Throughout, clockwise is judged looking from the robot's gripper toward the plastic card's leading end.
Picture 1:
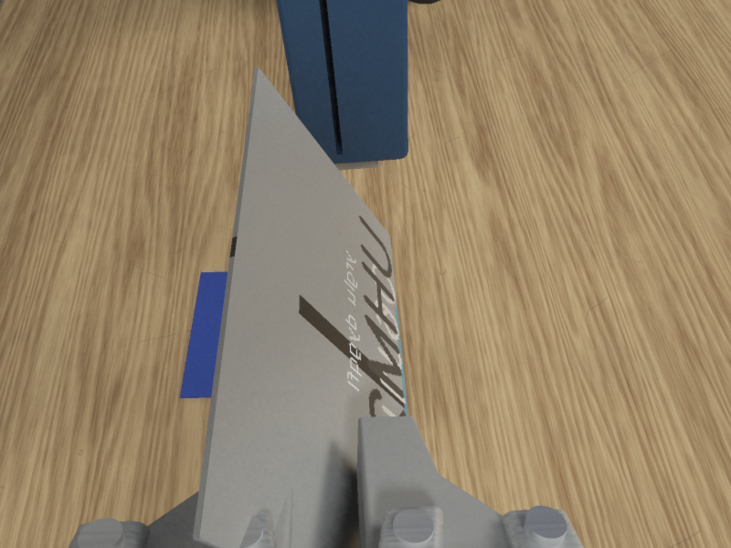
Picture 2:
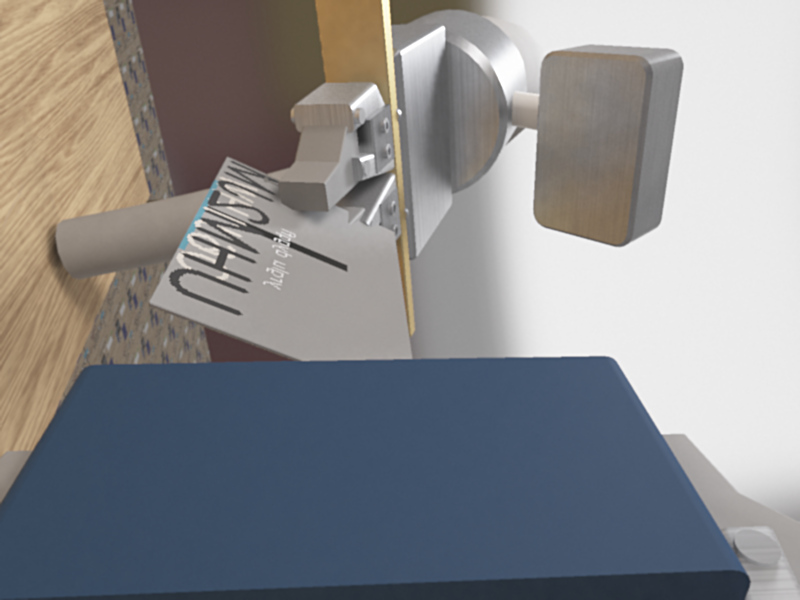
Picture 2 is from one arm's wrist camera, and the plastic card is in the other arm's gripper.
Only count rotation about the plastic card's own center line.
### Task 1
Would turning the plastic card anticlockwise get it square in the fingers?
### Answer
No
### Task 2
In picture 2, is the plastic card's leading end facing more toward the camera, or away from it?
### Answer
Toward
